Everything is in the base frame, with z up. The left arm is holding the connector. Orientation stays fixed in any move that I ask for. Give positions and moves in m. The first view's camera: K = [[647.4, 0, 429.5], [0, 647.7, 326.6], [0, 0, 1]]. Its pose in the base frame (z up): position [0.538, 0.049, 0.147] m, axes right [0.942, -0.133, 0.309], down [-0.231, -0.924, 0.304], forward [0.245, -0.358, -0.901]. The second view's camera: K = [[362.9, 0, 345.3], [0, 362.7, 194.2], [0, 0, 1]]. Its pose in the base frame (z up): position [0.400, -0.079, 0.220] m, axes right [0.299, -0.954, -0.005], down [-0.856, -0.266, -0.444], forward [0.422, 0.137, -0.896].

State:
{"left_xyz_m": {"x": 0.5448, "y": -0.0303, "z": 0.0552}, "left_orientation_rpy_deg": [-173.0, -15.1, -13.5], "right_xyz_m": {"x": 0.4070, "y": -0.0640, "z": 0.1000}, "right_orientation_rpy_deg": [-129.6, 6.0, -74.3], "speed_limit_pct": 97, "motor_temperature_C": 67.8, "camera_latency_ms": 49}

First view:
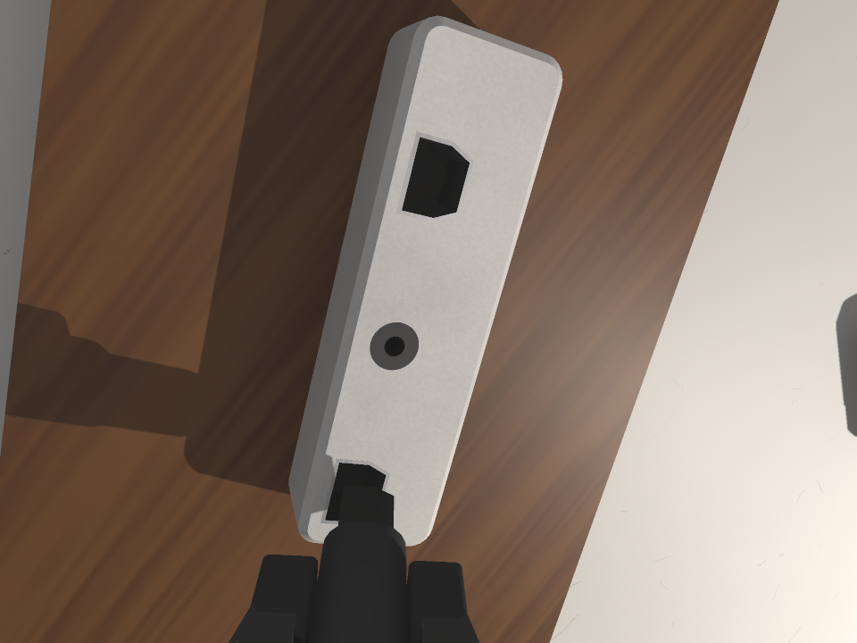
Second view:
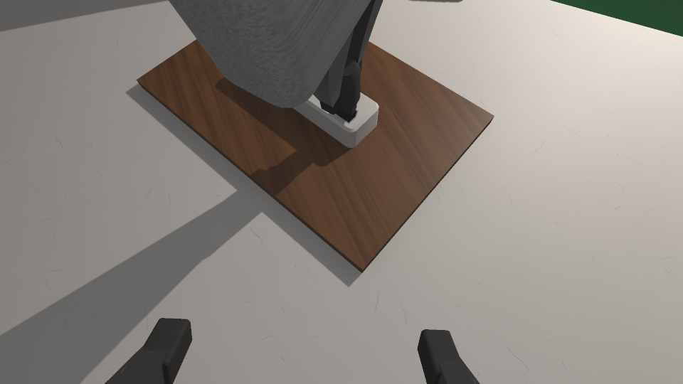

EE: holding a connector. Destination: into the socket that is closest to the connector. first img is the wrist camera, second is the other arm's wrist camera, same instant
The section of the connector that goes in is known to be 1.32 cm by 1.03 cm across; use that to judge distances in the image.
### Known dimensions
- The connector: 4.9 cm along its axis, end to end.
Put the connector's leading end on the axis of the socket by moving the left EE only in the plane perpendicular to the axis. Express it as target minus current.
{"x": -0.0007, "y": 0.0003, "z": 0.0000}
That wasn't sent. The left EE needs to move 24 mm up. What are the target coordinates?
{"x": 0.5448, "y": -0.0303, "z": 0.0792}
